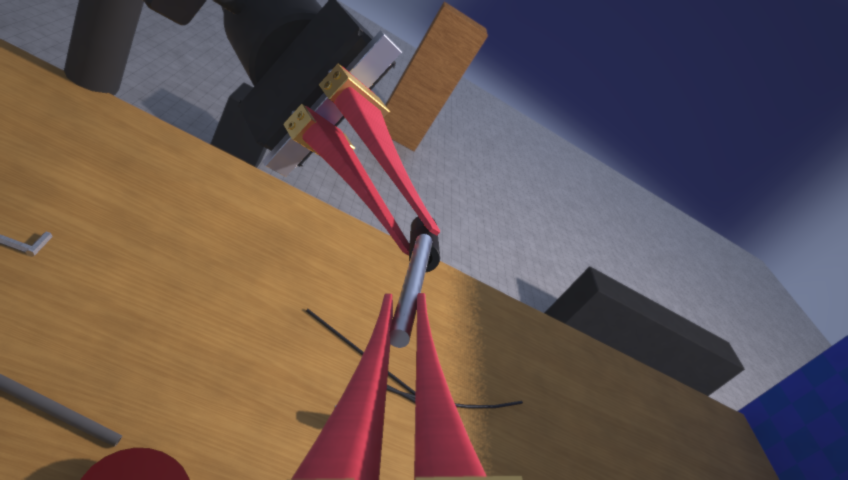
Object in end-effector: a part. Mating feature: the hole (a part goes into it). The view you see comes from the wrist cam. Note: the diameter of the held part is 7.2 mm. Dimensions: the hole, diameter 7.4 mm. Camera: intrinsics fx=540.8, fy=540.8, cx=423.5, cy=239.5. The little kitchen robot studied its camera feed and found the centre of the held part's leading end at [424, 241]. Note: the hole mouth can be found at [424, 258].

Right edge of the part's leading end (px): [432, 241]
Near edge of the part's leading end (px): [423, 234]
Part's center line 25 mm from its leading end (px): [416, 269]
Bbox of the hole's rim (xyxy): [416, 250, 432, 265]
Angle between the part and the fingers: 9.9 degrees
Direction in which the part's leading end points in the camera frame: [0.12, -0.43, 0.89]
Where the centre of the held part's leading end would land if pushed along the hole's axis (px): [423, 233]
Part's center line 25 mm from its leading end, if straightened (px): [424, 262]
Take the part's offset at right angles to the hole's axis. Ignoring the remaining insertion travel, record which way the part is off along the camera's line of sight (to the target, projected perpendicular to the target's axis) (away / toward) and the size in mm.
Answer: Toward, 12 mm
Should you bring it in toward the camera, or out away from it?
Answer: Out away from it
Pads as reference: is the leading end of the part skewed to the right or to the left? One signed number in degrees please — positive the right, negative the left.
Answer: 7.2
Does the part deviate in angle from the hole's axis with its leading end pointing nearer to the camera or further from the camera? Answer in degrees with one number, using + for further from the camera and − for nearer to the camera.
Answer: -6.8
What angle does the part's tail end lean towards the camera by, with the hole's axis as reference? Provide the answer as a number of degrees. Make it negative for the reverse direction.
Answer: -6.8
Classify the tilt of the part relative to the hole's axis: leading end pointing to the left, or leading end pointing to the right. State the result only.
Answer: Right
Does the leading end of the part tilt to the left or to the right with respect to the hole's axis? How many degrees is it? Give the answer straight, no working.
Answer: 7.2 degrees right
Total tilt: 9.9 degrees
